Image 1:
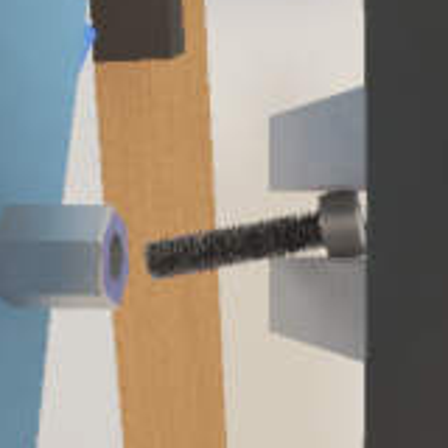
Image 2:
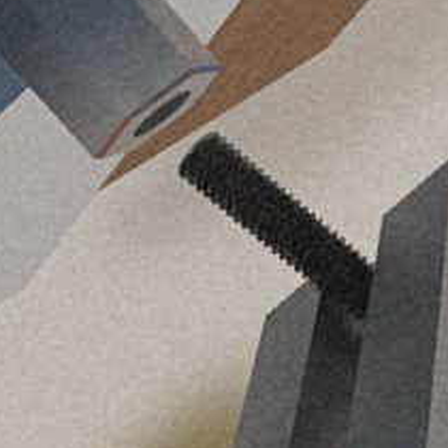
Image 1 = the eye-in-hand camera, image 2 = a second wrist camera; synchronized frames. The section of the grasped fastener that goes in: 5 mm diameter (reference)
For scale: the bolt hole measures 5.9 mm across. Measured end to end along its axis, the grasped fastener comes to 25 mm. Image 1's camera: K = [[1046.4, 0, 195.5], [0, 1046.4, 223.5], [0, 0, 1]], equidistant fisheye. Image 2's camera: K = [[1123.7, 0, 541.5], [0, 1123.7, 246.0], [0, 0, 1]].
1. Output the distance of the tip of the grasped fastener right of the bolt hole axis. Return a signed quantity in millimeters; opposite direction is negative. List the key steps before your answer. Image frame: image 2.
Tip at (197, 152), bolt hole at (162, 113)
Gap along the axis ≈ 4.0 mm
Pushed straight in, it lands at (163, 114)
Its miss has a component of 0.7 px right
Scale that way ≈ 12.43 px/mm
Offset = 0.7 / 12.43 = 0.1 mm
=> +0.1
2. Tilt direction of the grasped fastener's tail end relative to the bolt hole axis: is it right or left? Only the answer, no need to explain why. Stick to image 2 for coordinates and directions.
right
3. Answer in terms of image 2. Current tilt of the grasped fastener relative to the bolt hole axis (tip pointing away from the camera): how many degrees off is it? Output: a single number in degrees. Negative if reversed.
+7
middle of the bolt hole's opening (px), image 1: (115, 257)
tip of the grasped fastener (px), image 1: (150, 261)
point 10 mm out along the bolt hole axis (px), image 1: (198, 258)
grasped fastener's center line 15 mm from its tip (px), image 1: (274, 237)
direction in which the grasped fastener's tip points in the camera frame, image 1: [-0.96, 0.19, 0.20]
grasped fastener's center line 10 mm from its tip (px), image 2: (290, 230)
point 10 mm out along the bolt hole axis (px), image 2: (244, 207)
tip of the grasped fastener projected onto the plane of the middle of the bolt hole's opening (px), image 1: (117, 260)
